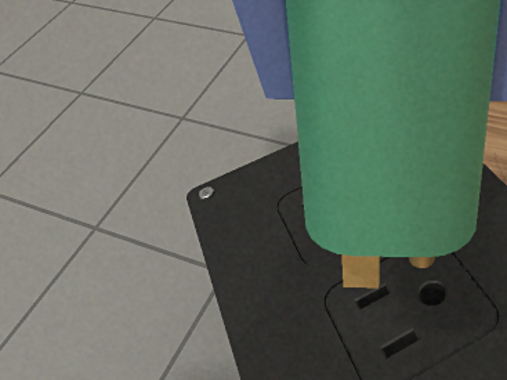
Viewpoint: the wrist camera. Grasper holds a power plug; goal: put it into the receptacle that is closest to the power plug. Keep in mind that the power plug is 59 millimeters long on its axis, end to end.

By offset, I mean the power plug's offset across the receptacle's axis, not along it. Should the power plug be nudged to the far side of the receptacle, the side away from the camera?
Yes
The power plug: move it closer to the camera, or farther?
Farther
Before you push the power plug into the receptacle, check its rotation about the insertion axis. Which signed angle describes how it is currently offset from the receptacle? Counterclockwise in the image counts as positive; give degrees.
-27°
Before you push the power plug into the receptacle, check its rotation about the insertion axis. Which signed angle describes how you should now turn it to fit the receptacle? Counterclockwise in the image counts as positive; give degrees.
+27°
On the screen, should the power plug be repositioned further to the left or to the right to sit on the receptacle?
It should be repositioned further to the right.
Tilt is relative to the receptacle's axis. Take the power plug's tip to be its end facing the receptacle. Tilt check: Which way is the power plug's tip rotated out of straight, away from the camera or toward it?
The tip is rotated 3° toward the camera.
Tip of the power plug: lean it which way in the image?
Right
